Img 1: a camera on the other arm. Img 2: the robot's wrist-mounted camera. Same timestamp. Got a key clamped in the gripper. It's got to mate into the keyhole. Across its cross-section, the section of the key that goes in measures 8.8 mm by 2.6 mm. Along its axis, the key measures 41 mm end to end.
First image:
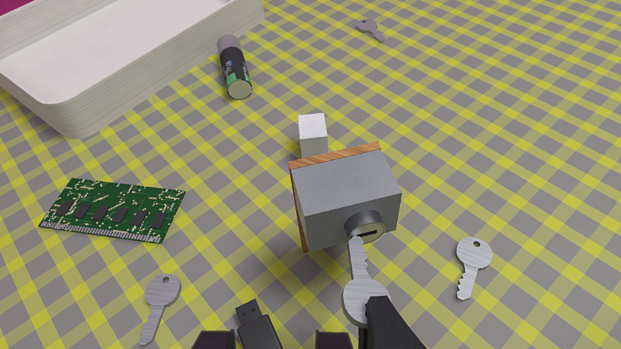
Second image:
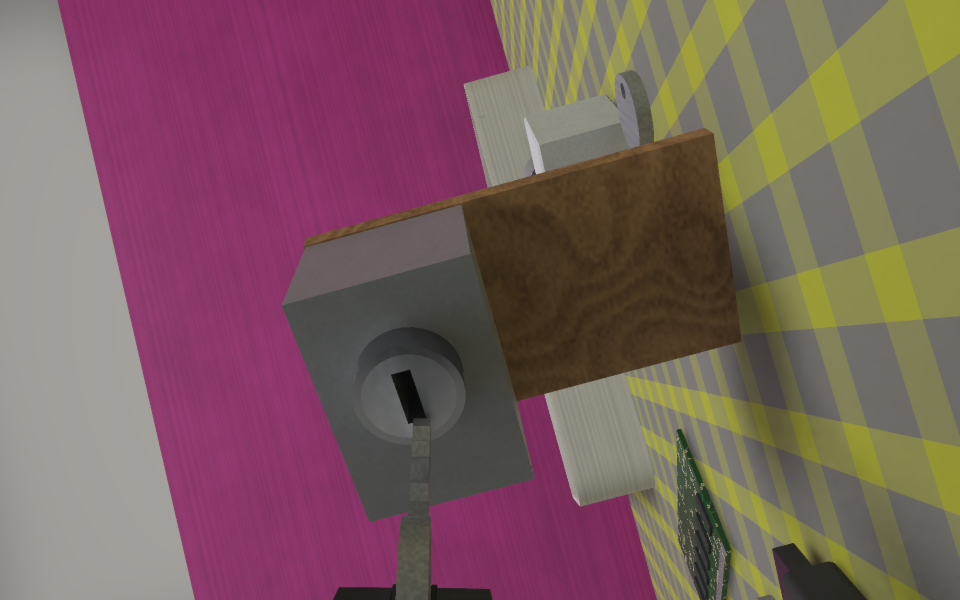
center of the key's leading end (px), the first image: x=356, y=238
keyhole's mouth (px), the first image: x=367, y=233
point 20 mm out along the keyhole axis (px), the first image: x=382, y=273
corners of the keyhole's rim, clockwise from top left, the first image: x=357, y=234, x=377, y=229, x=376, y=233, x=357, y=238
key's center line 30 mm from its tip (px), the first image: x=366, y=300
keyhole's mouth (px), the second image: x=409, y=397
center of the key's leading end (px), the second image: x=422, y=424
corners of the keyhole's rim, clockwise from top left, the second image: x=390, y=374, x=410, y=369, x=427, y=418, x=408, y=423
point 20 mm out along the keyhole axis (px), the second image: x=407, y=474
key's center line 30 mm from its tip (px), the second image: x=415, y=594
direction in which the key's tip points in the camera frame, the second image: [-0.03, -0.57, 0.82]
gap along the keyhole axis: 0.5 mm
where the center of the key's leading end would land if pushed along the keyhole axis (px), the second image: x=422, y=423
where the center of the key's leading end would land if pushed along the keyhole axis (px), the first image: x=356, y=237
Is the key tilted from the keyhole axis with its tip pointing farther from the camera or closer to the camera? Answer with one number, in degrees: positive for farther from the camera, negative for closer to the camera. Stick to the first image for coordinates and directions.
7
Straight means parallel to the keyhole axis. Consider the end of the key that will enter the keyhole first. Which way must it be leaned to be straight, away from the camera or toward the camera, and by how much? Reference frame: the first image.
Toward the camera, 7°
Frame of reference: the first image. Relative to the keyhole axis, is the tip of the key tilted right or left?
right
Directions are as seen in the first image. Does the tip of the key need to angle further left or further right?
Further left
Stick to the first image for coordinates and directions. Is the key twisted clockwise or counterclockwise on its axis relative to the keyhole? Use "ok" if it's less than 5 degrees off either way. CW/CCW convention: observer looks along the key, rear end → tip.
clockwise
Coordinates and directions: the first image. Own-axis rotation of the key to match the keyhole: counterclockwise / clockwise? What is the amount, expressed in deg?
counterclockwise, 15 degrees
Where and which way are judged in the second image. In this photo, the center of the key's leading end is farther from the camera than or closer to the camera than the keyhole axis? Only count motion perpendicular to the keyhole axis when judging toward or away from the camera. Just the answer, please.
farther
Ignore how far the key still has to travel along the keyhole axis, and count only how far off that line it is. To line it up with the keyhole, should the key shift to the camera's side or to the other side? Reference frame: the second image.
the camera's side
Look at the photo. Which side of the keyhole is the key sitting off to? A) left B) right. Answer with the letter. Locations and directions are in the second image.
B
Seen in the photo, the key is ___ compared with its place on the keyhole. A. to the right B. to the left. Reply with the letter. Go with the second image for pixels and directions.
A
